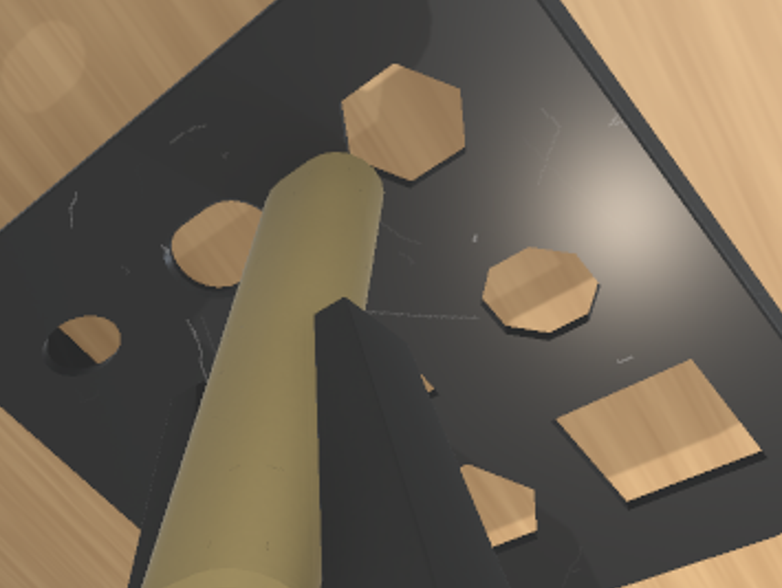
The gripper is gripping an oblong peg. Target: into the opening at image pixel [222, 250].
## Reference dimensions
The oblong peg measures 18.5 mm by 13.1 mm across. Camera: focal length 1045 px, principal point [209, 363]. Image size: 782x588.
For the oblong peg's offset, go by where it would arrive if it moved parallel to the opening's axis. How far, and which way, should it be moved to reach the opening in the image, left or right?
12.0 mm left
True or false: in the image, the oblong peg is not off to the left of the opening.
True
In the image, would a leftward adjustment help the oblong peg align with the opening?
Yes
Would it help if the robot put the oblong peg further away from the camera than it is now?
Yes
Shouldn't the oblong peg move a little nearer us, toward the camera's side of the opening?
No
